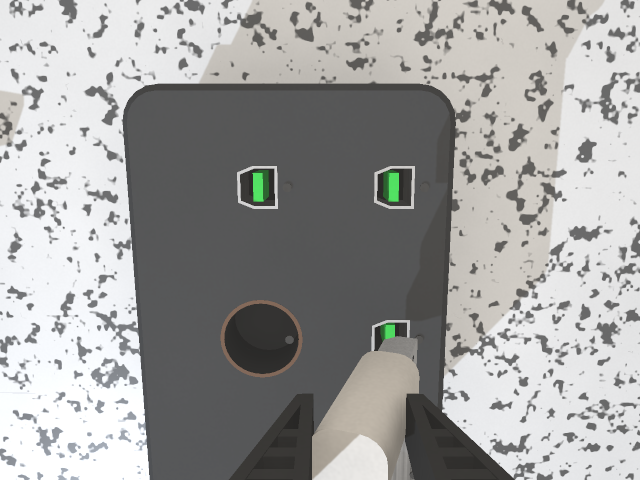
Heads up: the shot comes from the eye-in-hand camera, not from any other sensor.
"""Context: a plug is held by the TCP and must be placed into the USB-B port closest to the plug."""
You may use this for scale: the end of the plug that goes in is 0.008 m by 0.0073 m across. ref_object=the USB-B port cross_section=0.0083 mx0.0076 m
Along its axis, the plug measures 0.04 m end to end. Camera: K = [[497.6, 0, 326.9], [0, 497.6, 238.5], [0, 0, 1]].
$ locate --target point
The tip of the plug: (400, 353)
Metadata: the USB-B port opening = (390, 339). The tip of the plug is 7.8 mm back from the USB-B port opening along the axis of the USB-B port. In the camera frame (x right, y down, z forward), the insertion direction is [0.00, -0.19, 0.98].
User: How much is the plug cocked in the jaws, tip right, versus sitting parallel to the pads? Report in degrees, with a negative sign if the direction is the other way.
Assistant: 19
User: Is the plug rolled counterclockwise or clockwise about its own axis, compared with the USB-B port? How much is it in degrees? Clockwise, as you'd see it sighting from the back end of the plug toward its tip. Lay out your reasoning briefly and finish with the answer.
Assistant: Across its tip, its midline runs from (384, 350) to (417, 355)
Matched to the USB-B port, that would run from (384, 350) to (417, 355)
So it's rolled about 0°
=> 0°
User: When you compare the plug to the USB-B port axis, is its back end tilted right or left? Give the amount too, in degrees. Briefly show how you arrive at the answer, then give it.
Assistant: Tip at (400, 353)
30 mm back along its center line: (364, 429)
If it were straight, that would be at (427, 430)
The difference has a component of 59.4 px left
At about 6.17 px/mm, that's 59.4 / 6.17 = 9.6 mm
Its back end leans asin(9.6 / 30) = 19° that way, so its tip points right
=> left, 19°
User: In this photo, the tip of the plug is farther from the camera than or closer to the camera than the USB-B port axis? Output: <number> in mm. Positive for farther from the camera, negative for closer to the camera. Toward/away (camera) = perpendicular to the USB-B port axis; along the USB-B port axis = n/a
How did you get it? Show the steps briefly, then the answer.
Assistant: Tip at (400, 353), USB-B port at (390, 339)
Gap along the axis ≈ 7.8 mm
Pushed straight in, it lands at (395, 339)
Its miss has a component of 1.9 px farther from the camera
Scale that way ≈ 4.02 px/mm
Offset = 1.9 / 4.02 = 0.5 mm
=> 0.5
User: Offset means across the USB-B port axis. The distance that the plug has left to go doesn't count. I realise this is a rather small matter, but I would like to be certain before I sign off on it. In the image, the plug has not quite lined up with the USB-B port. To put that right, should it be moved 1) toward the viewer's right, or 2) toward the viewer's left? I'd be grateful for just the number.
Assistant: 2
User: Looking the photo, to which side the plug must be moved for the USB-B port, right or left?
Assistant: Left
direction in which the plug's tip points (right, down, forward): [0.33, -0.20, 0.92]
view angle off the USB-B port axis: 23°
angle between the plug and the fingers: 19°
